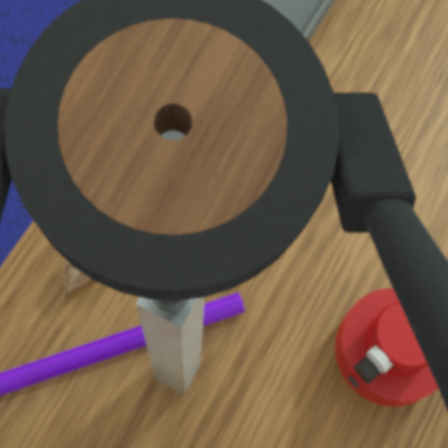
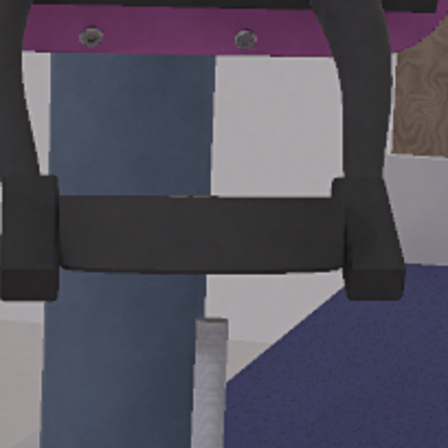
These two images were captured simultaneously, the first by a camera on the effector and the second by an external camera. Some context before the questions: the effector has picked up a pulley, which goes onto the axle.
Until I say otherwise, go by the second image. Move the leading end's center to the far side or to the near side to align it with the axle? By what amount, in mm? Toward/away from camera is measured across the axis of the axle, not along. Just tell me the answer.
0 mm
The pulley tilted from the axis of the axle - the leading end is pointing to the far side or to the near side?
near side
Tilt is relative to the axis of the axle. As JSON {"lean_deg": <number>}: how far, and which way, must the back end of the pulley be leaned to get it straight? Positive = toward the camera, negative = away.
{"lean_deg": 7}
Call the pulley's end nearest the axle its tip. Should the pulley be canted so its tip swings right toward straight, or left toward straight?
Left
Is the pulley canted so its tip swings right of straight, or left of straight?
Right
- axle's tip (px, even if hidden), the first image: [160, 168]
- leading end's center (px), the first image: [172, 147]
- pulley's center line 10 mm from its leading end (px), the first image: [173, 127]
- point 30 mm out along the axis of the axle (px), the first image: [152, 84]
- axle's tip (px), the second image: [212, 319]
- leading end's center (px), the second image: [201, 269]
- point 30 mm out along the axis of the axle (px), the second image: [220, 149]
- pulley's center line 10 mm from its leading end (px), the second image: [202, 211]
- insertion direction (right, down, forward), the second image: [-0.05, 1.00, 0.06]
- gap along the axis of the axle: 9 mm
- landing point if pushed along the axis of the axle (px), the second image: [199, 319]
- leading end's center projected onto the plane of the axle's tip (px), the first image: [173, 169]
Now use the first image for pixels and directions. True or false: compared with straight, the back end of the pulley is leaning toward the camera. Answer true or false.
true
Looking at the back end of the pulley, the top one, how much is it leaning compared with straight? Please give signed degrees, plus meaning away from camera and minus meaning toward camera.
-7°
